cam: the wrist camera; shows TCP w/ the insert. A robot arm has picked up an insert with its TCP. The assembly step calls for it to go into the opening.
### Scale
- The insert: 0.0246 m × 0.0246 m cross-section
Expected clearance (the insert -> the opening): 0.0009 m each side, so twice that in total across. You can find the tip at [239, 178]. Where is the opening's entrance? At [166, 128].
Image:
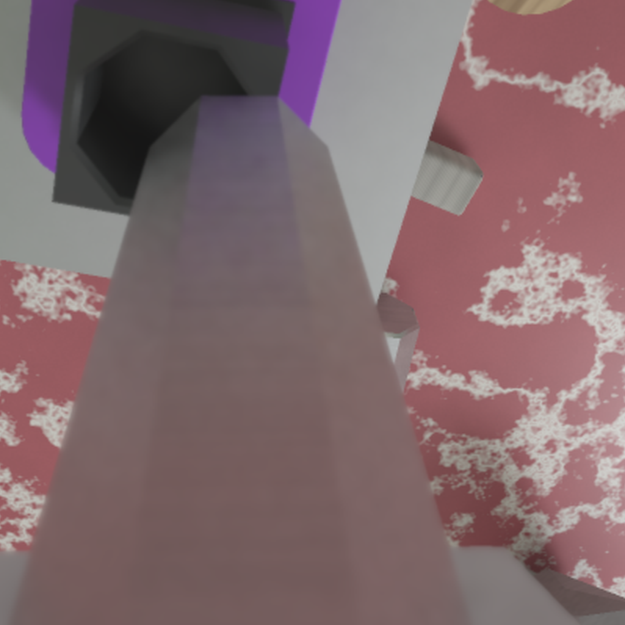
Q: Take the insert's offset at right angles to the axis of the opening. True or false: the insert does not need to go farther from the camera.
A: True
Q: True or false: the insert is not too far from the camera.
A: False
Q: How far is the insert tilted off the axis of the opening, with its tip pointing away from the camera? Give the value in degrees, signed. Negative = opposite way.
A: 1.5
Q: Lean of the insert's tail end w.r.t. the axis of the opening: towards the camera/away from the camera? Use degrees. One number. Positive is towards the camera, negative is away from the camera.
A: 1.5
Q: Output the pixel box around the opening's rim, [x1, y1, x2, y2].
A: [76, 39, 255, 209]
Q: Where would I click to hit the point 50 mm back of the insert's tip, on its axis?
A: [240, 387]
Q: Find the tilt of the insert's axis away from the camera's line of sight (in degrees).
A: 21.3°
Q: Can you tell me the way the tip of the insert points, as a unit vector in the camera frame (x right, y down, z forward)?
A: [-0.03, -0.41, 0.91]
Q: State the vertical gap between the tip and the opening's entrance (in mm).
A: 11.5 mm
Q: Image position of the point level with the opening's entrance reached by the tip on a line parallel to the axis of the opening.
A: [239, 149]
